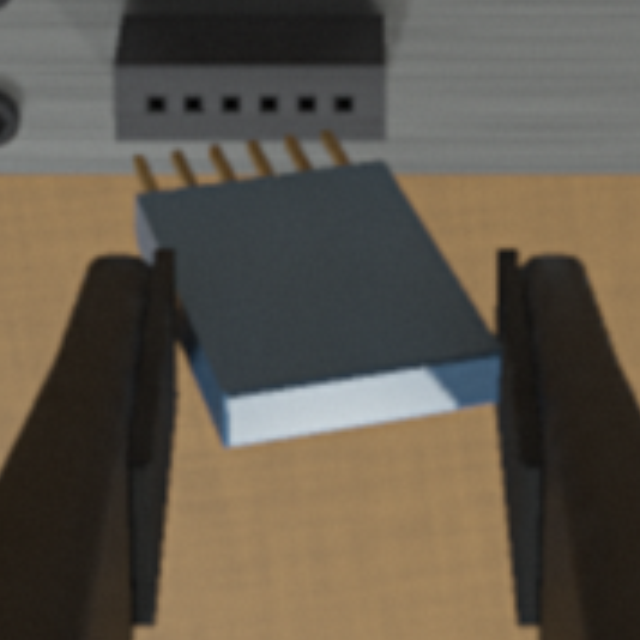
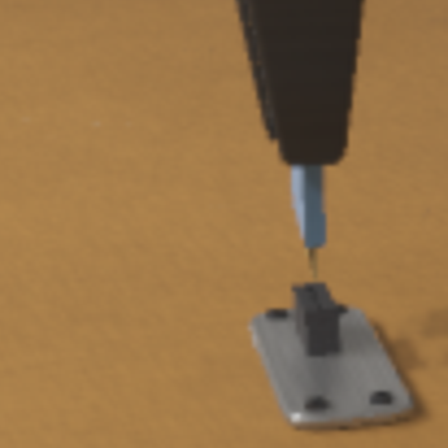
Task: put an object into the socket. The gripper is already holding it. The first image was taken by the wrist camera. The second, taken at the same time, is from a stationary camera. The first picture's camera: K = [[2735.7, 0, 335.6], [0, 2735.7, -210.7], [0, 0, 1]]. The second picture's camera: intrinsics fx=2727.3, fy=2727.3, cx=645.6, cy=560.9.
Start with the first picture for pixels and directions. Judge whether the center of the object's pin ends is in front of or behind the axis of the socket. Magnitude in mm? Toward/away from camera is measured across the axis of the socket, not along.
0 mm
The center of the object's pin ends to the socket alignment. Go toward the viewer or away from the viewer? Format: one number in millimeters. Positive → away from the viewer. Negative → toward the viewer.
0
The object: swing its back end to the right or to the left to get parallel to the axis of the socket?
Left
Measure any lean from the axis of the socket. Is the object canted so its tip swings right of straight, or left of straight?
Left
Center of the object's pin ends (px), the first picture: (232,147)
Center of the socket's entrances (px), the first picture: (249,104)
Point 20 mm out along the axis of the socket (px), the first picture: (240,254)
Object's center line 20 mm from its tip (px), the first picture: (314,302)
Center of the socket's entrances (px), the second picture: (314,296)
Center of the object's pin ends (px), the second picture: (311,261)
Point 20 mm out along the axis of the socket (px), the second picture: (306,181)
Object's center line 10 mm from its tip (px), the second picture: (308,209)
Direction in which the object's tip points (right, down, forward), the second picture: [-0.03, 0.81, 0.59]
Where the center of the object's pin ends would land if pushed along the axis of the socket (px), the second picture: (313,294)
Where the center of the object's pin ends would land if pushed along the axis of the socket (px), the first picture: (235,106)
